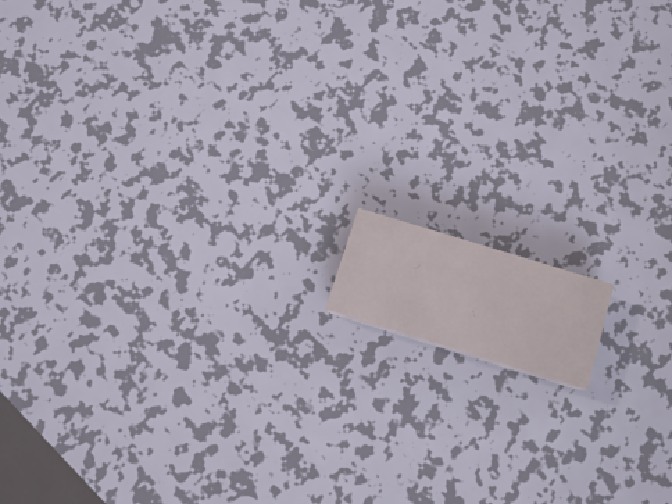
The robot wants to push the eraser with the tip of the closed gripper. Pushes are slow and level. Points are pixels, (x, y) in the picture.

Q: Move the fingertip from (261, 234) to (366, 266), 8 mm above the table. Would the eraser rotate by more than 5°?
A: No
